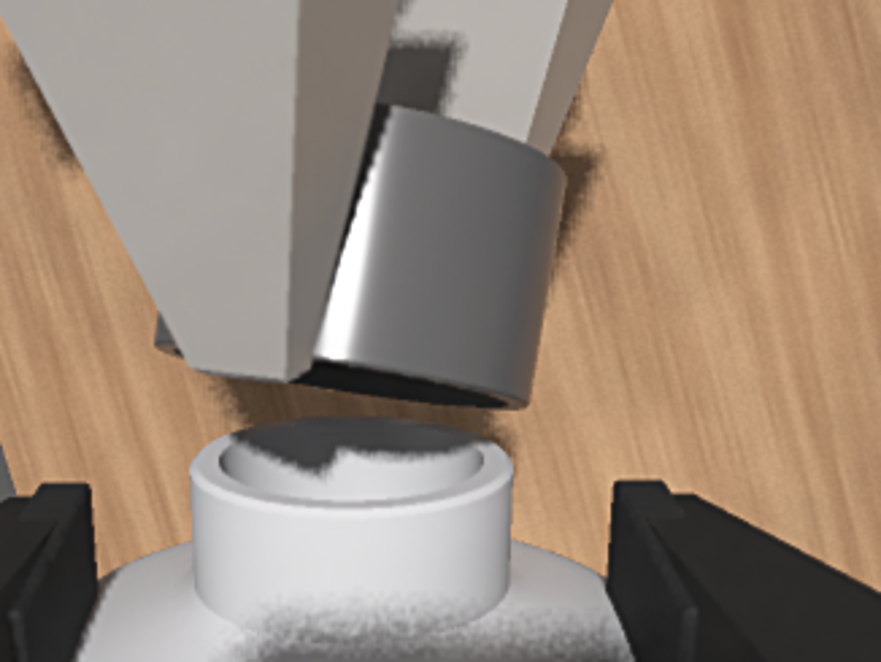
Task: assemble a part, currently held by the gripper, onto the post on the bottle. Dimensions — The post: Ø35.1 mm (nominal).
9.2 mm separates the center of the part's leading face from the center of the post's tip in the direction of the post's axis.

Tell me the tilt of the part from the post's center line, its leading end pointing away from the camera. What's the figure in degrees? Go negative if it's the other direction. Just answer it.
-19
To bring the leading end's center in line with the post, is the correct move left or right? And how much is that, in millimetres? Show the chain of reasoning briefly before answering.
Leading end at (341, 379), post at (351, 457)
Gap along the axis ≈ 9.2 mm
Pushed straight on, it lands at (341, 462)
Its miss has a component of 9.5 px left
Scale that way ≈ 9.25 px/mm
Offset = 9.5 / 9.25 = 1.0 mm
Answer: Right, 1.0 mm
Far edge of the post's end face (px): (350, 415)
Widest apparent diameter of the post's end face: 311 px
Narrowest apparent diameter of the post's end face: 94 px
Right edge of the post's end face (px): (505, 456)
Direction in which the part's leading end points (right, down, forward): [-0.16, 0.99, 0.01]
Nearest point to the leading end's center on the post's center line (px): (350, 374)
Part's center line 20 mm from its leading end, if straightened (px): (339, 185)
